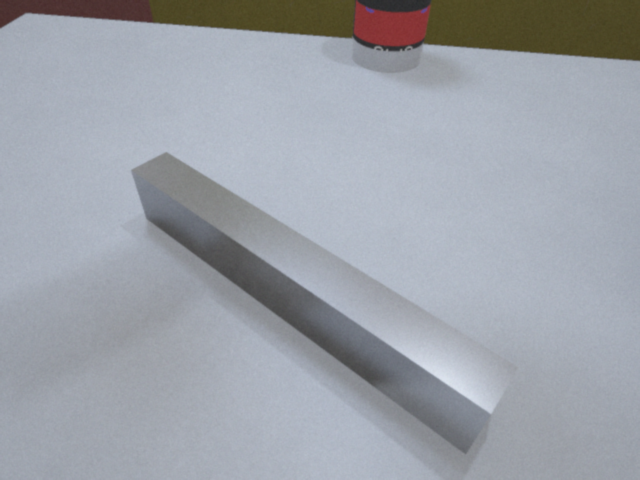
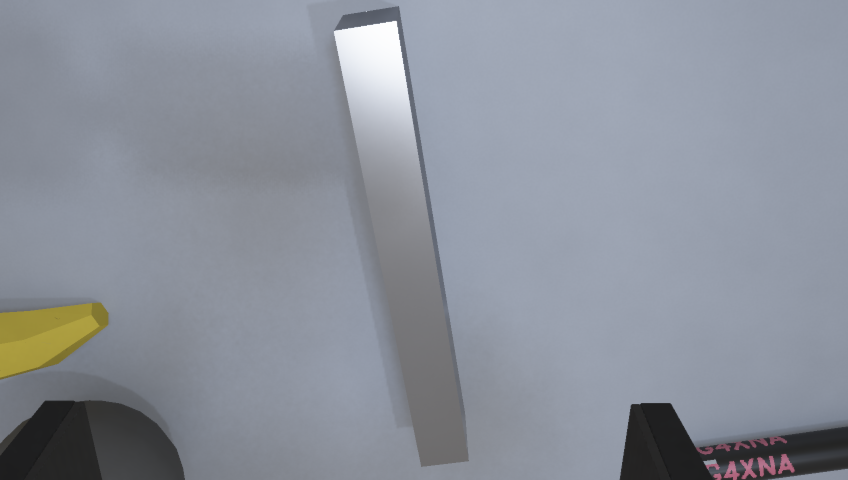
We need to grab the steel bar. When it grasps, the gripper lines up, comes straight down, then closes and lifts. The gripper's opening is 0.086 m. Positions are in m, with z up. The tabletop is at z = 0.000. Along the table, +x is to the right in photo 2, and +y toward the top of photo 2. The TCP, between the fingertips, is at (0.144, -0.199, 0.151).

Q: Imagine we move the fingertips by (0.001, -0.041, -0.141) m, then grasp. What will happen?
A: It's held firmly, and lifts cleanly.

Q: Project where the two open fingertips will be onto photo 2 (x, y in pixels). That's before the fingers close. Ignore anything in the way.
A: (275, 274) and (518, 275)

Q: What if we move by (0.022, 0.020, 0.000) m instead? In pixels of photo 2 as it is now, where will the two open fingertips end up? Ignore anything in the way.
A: (215, 355) and (777, 357)

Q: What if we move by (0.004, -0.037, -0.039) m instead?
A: (210, 467) and (582, 469)

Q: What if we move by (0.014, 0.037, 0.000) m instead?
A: (150, 256) and (748, 259)
